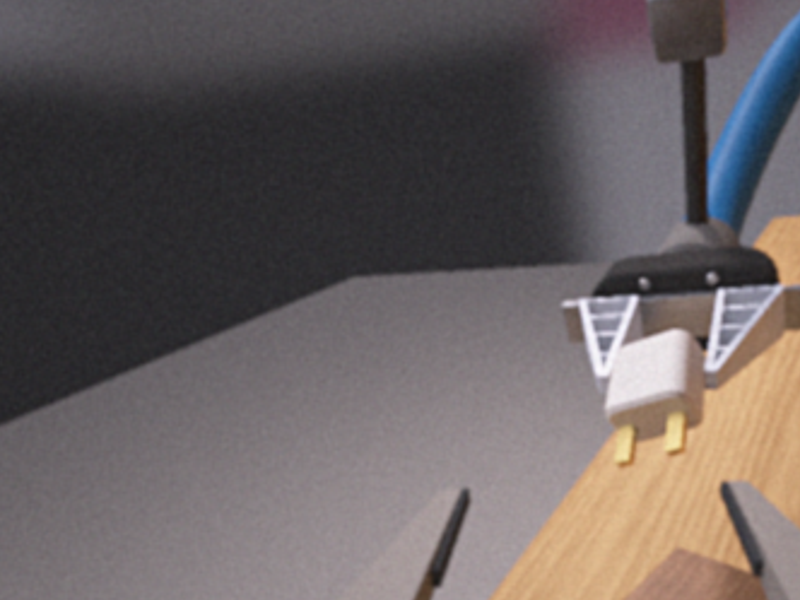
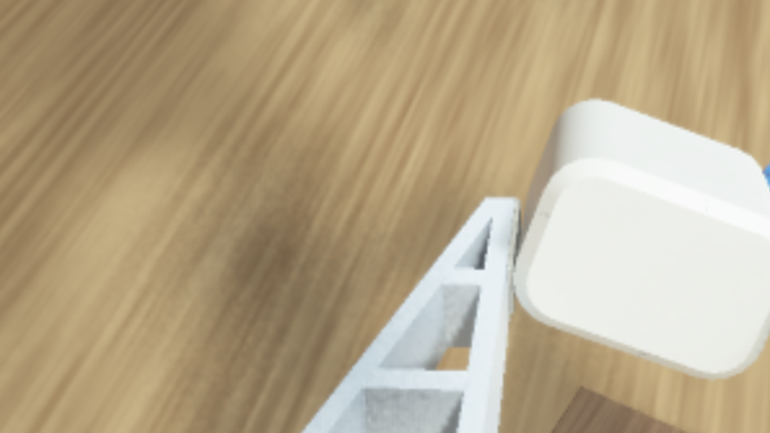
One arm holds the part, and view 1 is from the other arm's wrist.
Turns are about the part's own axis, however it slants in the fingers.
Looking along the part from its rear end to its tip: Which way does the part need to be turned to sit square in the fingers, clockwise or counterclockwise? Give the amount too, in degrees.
Counterclockwise, 19.2°
